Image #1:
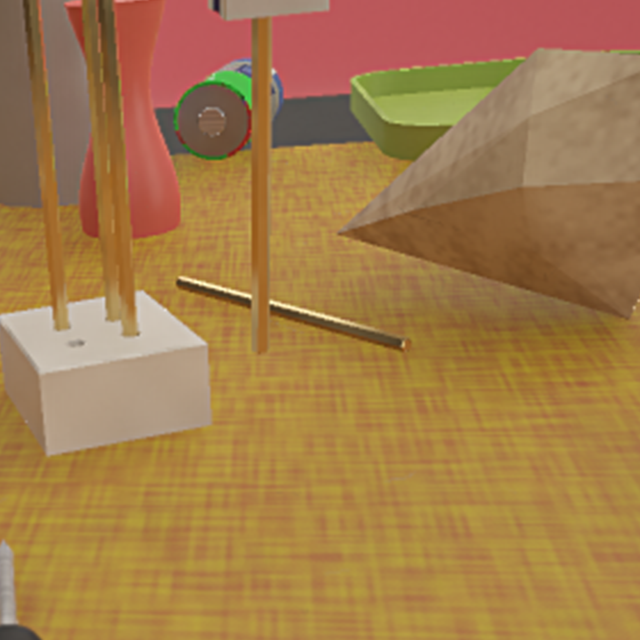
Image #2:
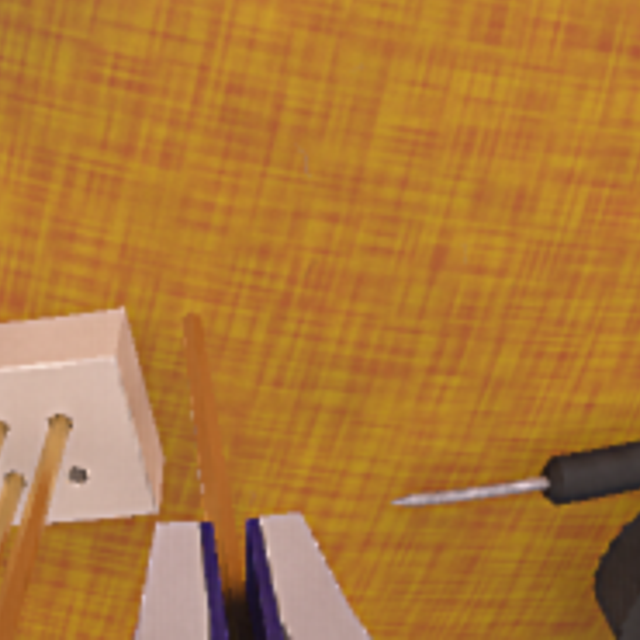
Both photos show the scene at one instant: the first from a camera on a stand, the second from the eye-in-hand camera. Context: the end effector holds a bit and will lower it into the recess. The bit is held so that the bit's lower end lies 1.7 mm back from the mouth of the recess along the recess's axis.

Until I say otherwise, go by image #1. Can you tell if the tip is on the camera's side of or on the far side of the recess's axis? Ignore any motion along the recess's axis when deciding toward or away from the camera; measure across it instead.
Camera's side

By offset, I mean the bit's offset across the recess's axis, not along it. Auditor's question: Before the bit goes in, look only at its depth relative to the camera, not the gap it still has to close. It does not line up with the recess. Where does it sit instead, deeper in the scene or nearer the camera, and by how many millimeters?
Nearer the camera, 15.9 mm

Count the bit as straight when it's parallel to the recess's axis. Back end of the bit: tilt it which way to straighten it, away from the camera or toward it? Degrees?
Away from the camera, 4°

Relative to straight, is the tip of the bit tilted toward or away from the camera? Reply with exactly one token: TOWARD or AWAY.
AWAY

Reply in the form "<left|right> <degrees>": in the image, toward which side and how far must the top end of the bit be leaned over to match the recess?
left 2

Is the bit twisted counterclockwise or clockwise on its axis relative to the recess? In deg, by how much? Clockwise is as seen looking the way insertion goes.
Can't tell exactly from this view: probably between 16° clockwise and 24° counterclockwise. I'd look again from closer, or from another side.
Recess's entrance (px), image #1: [75, 343]
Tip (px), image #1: [260, 350]
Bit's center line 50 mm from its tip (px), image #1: [261, 101]
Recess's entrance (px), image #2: [76, 476]
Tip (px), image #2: [191, 320]
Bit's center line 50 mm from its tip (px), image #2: [216, 499]
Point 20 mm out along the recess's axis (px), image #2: [61, 543]
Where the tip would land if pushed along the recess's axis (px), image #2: [191, 316]
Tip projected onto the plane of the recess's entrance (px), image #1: [260, 358]
